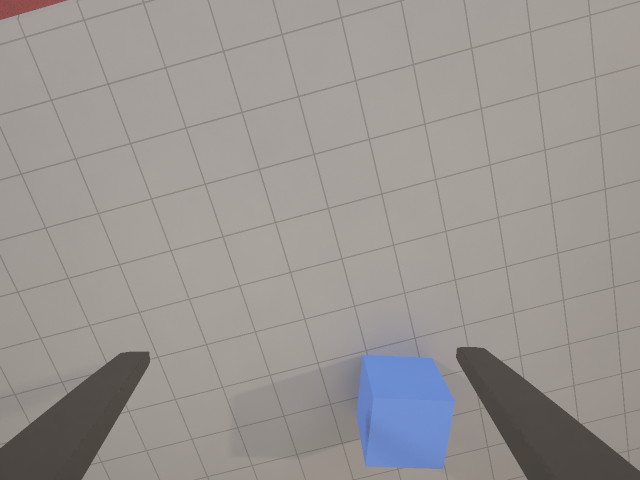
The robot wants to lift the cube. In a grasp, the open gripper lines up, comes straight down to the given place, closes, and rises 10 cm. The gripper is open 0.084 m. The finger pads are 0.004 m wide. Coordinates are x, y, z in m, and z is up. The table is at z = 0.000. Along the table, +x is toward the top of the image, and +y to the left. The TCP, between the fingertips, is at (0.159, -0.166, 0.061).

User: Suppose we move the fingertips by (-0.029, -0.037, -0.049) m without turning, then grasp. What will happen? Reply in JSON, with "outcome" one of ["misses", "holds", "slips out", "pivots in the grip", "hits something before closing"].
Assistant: {"outcome": "misses"}

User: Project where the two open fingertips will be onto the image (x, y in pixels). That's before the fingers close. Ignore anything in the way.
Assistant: (292, 356) and (500, 353)

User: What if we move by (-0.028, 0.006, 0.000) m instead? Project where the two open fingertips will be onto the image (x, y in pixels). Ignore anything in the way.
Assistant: (137, 444) and (426, 438)

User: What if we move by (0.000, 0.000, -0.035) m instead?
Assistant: (183, 304) and (423, 302)

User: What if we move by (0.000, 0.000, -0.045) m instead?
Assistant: (190, 293) and (416, 291)

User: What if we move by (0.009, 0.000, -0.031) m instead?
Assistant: (178, 284) and (427, 282)

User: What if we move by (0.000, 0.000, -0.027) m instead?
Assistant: (177, 313) and (429, 311)

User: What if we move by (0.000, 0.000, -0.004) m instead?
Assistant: (154, 349) and (452, 346)
